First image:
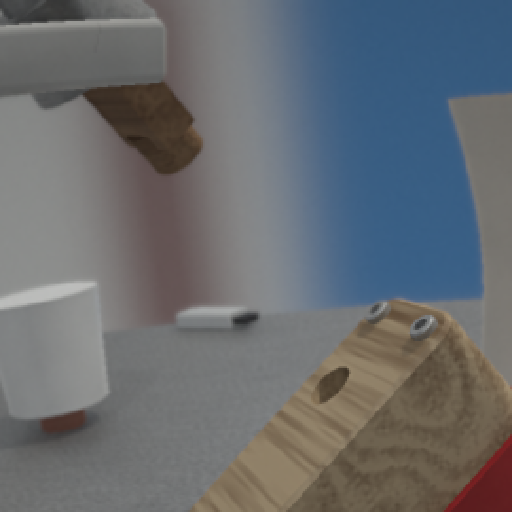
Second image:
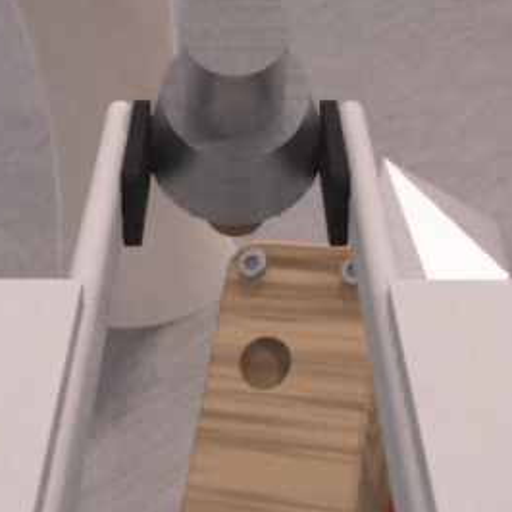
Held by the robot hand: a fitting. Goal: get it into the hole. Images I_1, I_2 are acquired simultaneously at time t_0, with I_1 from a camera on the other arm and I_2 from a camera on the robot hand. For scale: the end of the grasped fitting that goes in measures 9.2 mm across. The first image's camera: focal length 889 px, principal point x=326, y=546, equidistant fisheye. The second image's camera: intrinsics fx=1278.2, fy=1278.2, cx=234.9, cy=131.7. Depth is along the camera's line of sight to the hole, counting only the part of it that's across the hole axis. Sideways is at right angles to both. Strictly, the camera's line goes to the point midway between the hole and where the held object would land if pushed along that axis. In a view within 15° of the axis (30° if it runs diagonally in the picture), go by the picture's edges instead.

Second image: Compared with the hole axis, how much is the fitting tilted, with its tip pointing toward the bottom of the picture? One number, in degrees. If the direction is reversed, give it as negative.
-2
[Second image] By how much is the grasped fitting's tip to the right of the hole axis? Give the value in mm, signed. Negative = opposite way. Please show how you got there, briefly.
Tip at x=235, y=208, hole at x=265, y=362
Gap along the axis ≈ 52.5 mm
Pushed straight in, it lands at x=326, y=320
Its miss has a component of 62.0 px to the right
Scale that way ≈ 5.45 px/mm
Offset = 62.0 / 5.45 = 11.4 mm
So: 11.4
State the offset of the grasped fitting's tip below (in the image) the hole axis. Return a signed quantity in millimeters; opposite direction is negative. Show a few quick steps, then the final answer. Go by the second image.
Tip at x=235, y=208, hole at x=265, y=362
Gap along the axis ≈ 52.5 mm
Pushed straight in, it lands at x=326, y=320
Its miss has a component of 36.1 px toward the top of the picture
Scale that way ≈ 5.43 px/mm
Offset = 36.1 / 5.43 = 6.6 mm
So: -6.6
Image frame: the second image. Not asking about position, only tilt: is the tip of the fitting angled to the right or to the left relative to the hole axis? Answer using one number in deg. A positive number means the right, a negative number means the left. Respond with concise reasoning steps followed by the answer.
Tip at x=235, y=208
50 mm back along its center line: x=235, y=36
If it were straight, that would be at x=95, y=34
The difference has a component of 134.1 px to the right
At about 8.73 px/mm, that's 134.1 / 8.73 = 15.4 mm
Its back end leans asin(15.4 / 50) = 18° that way, so its tip points to the left
So: -18
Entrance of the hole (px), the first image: x=329, y=385
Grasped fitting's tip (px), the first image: x=181, y=156
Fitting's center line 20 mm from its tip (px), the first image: x=106, y=69
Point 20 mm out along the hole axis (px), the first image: x=260, y=316
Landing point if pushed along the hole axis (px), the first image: x=381, y=362
